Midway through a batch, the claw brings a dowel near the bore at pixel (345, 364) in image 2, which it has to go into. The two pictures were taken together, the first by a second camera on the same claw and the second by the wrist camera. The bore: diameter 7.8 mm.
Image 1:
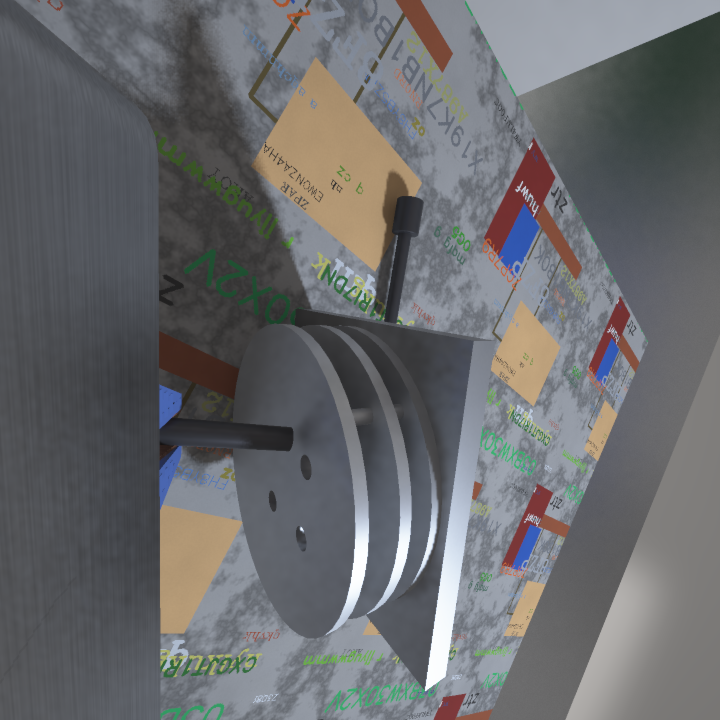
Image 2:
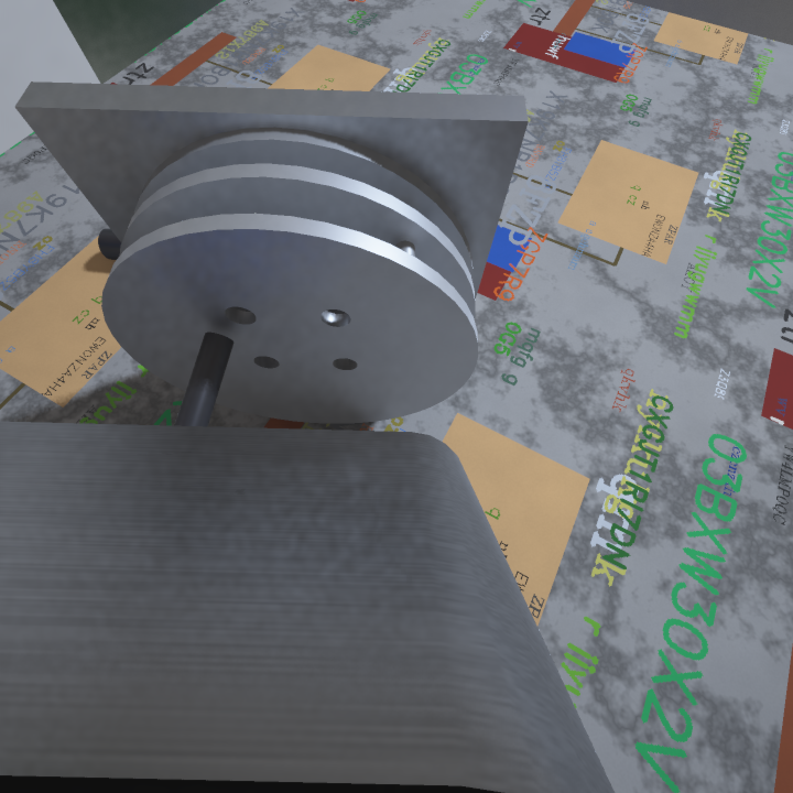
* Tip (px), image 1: (289, 439)
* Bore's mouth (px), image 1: (272, 501)
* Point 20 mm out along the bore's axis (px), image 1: (216, 514)
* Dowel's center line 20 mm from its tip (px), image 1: (223, 434)
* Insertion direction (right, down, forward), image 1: [0.82, -0.03, 0.57]
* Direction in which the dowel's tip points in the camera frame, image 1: [0.88, 0.16, 0.46]
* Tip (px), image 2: (219, 338)
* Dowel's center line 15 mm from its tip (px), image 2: (202, 390)
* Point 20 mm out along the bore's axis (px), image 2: (340, 424)
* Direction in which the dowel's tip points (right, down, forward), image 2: [0.18, -0.95, 0.26]
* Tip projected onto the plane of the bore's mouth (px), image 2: (221, 329)
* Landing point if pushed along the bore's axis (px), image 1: (298, 437)
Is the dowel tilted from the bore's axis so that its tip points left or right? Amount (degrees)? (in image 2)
Right, 6°
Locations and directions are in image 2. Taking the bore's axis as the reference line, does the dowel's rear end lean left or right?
Left
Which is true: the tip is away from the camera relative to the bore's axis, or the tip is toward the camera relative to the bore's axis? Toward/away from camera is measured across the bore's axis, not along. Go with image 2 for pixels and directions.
Toward
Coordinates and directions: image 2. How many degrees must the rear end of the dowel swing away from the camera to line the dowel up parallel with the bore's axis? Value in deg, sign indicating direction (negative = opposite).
-11
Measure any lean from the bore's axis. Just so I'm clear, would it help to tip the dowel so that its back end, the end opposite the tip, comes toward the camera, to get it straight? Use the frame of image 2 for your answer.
Yes
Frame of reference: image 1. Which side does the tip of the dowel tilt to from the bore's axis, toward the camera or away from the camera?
Toward
